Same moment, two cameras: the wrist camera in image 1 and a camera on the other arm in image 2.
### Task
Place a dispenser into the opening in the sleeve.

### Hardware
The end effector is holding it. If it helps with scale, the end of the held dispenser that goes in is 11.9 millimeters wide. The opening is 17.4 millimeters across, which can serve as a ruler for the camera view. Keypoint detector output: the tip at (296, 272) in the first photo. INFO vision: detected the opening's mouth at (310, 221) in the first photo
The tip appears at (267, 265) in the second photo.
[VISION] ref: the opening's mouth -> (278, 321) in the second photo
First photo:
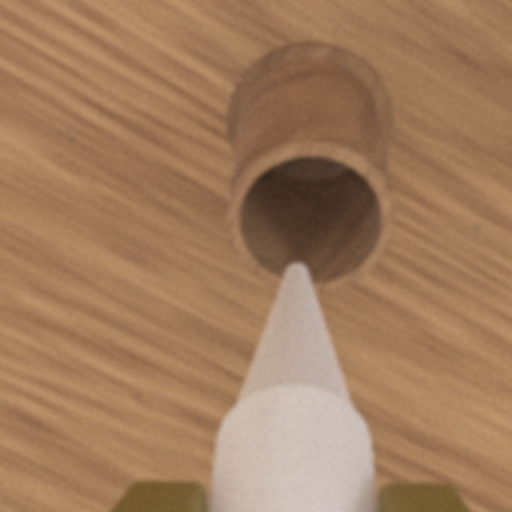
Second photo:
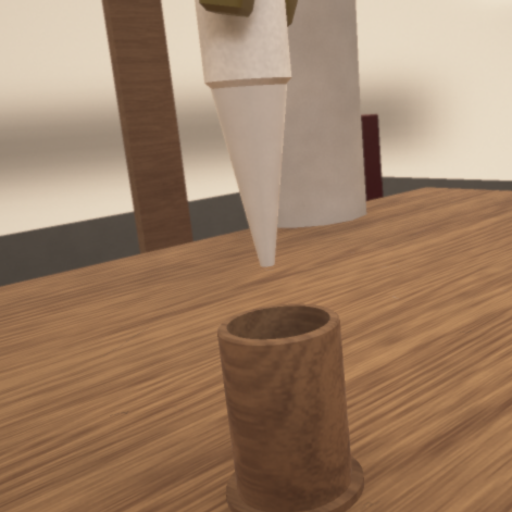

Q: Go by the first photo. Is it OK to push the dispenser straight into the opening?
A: Yes. It's lined up and straight, so guide it straight in.
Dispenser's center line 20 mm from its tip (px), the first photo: (295, 381)
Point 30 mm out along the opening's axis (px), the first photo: (312, 372)
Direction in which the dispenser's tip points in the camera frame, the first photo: [0.00, -0.34, 0.94]
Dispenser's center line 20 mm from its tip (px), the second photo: (255, 143)
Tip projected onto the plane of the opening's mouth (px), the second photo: (273, 318)
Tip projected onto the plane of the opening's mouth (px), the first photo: (297, 232)
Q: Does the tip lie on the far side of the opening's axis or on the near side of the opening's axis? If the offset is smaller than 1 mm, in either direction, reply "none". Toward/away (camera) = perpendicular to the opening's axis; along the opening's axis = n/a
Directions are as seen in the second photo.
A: Far side
